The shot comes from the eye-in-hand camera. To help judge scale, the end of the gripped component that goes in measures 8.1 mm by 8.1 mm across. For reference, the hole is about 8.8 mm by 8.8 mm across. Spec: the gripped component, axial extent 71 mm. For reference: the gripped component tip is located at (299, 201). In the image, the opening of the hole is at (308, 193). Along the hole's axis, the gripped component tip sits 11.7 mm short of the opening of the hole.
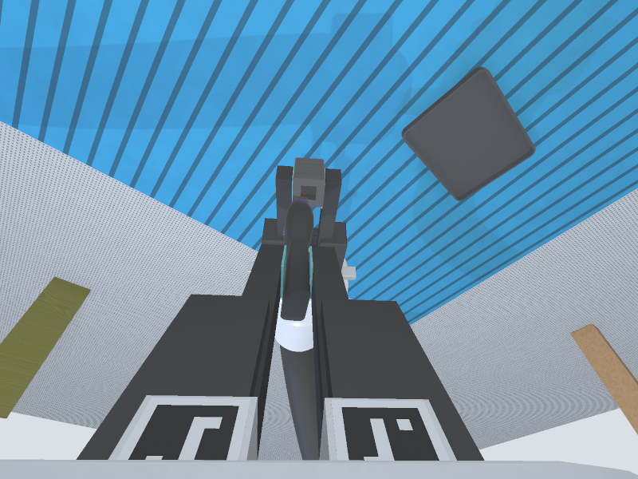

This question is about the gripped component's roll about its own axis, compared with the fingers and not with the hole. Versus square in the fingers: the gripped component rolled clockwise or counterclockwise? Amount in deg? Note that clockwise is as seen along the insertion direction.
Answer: 6.5° clockwise
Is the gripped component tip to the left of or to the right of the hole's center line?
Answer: left
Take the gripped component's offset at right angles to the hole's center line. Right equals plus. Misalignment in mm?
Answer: -4.7 mm
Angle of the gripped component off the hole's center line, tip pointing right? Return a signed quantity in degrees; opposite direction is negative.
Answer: -0.5
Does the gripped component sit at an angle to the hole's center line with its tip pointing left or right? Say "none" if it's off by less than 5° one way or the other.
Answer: none
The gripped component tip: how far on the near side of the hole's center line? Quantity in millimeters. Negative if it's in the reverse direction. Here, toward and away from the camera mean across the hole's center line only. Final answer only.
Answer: 1.3
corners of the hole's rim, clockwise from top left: (301, 185), (316, 186), (315, 200), (300, 199)
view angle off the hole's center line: 30.4°
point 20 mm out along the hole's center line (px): (308, 212)
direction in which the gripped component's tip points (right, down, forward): [-0.02, -0.62, 0.78]
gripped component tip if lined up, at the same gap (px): (308, 204)
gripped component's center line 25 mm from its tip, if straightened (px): (297, 229)
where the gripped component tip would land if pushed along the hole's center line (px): (300, 190)
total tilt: 0.5°
